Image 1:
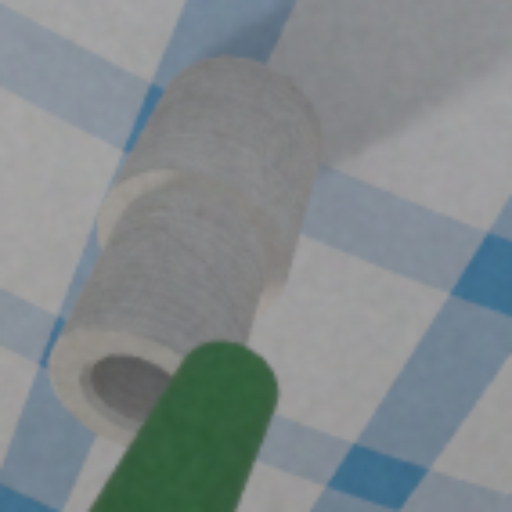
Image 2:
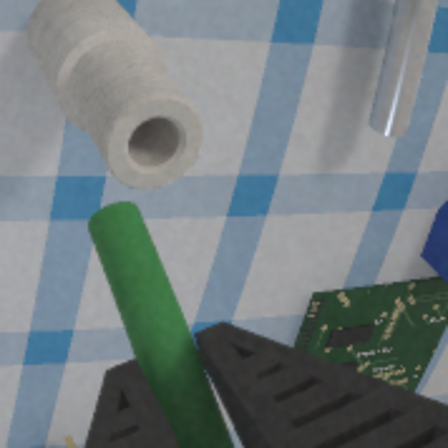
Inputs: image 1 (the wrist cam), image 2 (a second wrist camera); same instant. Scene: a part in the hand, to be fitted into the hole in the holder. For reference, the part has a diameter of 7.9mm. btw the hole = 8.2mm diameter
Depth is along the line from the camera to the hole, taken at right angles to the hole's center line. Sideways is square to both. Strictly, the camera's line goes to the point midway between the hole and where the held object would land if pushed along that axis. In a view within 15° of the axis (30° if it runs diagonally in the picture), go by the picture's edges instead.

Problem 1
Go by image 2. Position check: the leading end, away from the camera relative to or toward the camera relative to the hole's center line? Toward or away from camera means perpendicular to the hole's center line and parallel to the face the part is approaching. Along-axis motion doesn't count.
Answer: Away

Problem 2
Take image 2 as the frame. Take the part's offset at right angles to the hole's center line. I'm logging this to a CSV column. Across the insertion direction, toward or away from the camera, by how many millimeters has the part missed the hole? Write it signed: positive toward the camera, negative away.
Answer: -4.4

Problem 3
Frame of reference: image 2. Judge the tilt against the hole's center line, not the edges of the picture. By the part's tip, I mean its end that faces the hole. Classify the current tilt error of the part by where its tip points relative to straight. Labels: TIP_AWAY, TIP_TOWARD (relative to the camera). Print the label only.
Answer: TIP_TOWARD

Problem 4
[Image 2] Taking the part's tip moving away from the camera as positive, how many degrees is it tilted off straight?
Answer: -19°

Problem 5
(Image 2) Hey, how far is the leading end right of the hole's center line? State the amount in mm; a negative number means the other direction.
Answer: -10.7
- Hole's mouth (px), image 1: (134, 395)
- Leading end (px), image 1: (227, 386)
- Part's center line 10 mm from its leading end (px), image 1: (200, 442)
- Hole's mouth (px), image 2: (155, 145)
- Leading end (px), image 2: (113, 219)
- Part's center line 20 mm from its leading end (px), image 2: (160, 337)
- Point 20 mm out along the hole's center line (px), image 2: (207, 222)
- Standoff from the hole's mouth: 3.9 mm
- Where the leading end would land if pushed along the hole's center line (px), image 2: (106, 204)
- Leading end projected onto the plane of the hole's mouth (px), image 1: (237, 354)

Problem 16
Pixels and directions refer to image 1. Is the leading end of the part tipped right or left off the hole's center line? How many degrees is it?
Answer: Right, 5 degrees

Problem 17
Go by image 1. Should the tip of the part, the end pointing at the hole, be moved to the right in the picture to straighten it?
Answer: No
